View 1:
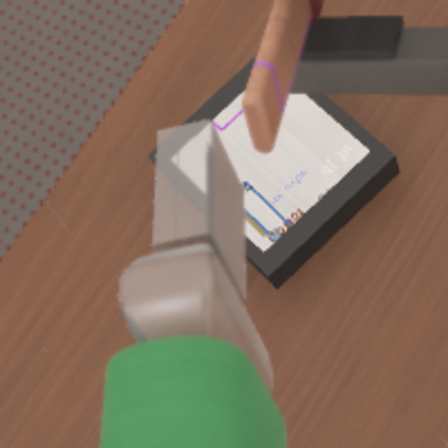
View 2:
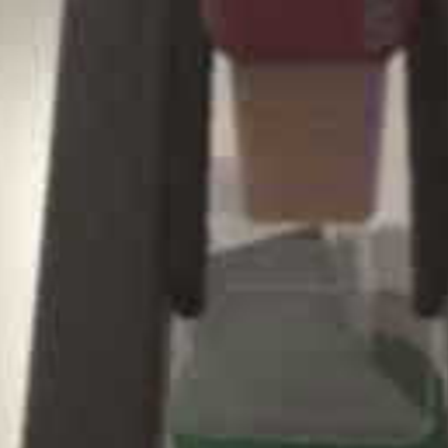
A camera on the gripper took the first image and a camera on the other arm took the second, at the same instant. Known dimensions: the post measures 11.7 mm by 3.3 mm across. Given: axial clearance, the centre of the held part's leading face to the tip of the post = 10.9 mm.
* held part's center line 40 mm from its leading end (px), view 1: (199, 406)
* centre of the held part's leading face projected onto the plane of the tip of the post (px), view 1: (219, 110)
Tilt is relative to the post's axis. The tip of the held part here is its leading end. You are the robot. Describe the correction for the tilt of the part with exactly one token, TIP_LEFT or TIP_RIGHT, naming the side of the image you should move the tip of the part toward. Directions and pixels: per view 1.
TIP_RIGHT
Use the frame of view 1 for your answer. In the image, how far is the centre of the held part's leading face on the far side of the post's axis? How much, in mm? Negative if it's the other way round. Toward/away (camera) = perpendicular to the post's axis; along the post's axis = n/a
-1.3
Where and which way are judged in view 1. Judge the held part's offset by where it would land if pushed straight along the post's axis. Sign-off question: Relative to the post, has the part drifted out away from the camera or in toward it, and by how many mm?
In toward the camera, 1.3 mm
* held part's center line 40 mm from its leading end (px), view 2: (308, 414)
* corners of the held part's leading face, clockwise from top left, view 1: (156, 129), (210, 117), (245, 190), (194, 201)
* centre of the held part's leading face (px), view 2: (267, 194)
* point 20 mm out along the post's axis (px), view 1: (226, 225)
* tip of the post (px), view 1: (256, 129)
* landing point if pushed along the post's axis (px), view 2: (264, 148)
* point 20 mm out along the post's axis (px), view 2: (309, 285)
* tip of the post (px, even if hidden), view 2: (309, 208)
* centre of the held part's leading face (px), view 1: (202, 160)
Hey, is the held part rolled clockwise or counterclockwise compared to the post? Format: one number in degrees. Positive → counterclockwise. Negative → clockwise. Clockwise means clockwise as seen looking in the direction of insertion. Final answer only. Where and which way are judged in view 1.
+4
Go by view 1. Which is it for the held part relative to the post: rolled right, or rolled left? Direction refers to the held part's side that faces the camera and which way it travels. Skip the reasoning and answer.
left
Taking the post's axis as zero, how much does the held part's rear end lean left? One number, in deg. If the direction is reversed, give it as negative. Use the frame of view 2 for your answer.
-5
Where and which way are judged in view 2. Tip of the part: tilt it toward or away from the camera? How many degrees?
Toward, 13°
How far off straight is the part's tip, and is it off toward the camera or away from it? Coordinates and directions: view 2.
13°, away from the camera
